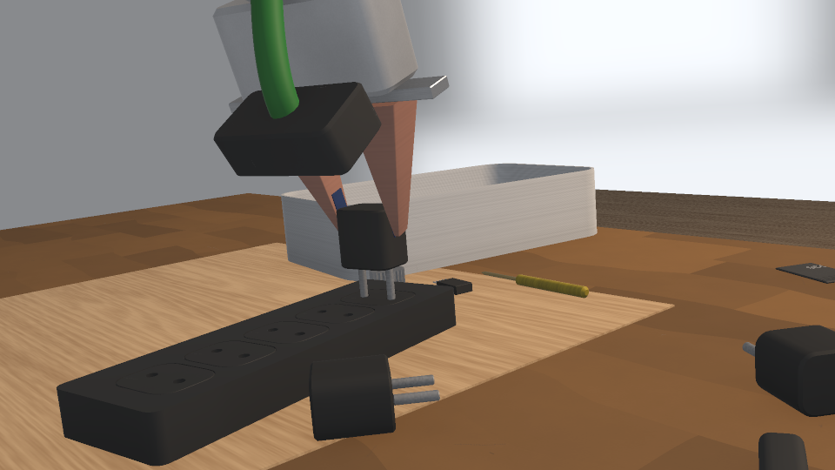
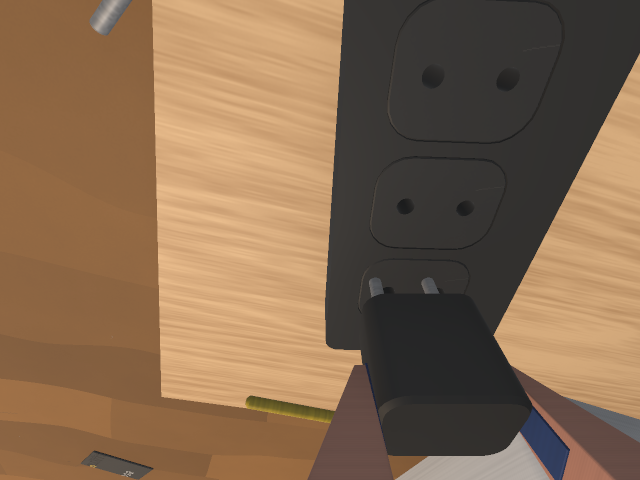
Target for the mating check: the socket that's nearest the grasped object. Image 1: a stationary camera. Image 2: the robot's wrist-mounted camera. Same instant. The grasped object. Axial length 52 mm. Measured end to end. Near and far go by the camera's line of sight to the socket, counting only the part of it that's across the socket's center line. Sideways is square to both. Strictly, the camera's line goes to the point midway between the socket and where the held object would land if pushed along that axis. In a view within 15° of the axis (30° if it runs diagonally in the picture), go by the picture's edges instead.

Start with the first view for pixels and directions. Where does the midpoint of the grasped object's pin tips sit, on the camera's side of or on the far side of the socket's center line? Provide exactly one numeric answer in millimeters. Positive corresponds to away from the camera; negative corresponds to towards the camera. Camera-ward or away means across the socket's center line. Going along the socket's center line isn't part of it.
-9
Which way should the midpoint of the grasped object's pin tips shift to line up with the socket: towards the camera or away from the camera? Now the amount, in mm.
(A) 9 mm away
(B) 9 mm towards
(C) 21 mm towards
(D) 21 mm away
A
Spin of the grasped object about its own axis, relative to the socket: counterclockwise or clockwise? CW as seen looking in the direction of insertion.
counterclockwise
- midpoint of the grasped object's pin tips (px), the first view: (377, 298)
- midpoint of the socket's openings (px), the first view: (377, 296)
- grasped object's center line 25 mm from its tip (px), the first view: (373, 254)
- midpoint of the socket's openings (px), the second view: (412, 292)
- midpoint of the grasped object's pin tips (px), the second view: (400, 281)
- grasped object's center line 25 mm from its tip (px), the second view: (418, 336)
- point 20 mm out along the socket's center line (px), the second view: (427, 335)
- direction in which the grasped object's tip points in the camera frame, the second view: [0.00, -0.55, 0.83]
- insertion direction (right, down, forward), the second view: [0.00, -0.56, 0.83]
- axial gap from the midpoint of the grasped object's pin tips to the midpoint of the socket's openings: 1 mm
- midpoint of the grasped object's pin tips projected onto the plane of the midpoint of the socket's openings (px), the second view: (400, 278)
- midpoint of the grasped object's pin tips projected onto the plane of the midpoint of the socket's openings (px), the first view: (378, 300)
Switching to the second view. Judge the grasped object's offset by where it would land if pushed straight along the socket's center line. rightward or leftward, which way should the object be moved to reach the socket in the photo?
rightward
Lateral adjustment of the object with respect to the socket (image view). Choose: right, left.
Right
